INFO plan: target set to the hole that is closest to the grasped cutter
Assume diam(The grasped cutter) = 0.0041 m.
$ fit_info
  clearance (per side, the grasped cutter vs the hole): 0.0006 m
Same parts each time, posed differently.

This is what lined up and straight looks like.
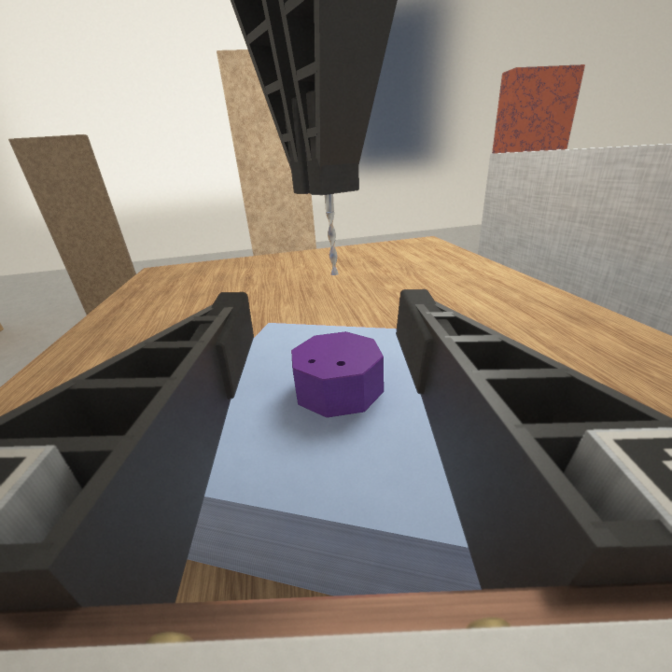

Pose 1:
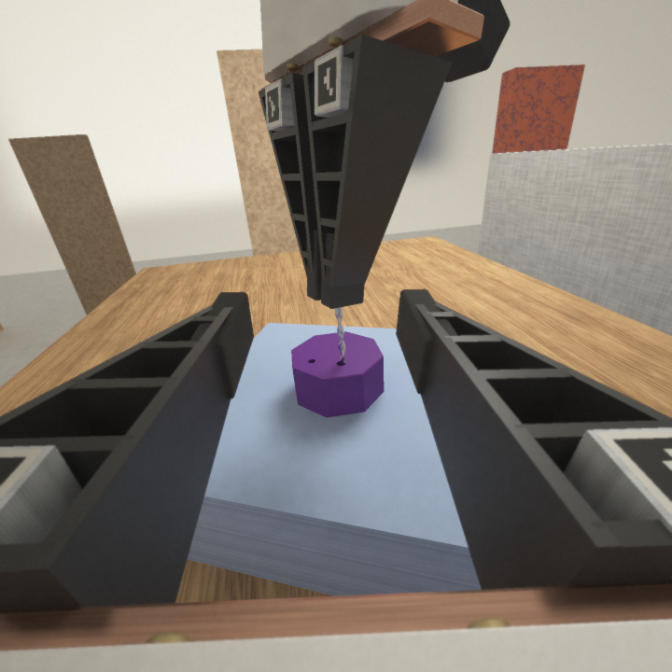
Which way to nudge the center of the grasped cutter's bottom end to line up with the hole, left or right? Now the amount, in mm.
Left, 1 mm
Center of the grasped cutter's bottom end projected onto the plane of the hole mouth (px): [343, 362]
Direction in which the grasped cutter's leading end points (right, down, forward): [0.09, 0.90, 0.43]

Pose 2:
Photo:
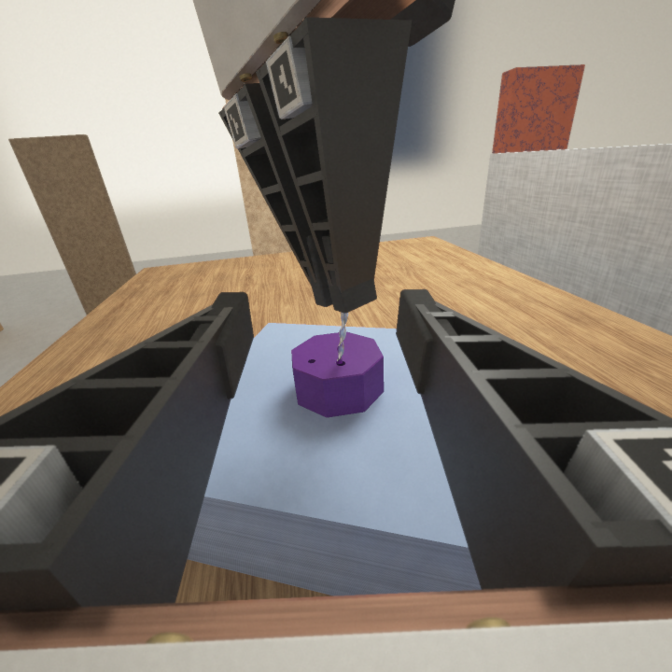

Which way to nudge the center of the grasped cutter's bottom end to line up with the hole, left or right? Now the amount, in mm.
Right, 1 mm
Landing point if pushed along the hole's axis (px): [339, 365]
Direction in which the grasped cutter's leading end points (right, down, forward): [-0.09, 0.86, 0.51]
